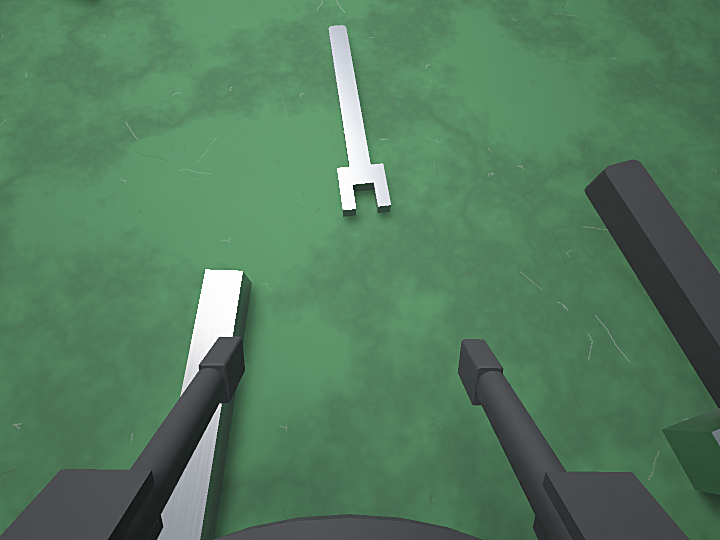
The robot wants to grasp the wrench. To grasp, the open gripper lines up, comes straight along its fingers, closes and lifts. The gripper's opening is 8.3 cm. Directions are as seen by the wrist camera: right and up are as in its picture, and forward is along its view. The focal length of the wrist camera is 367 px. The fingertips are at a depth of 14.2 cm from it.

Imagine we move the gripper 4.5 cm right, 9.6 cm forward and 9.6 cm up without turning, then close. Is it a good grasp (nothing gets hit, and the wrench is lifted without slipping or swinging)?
No
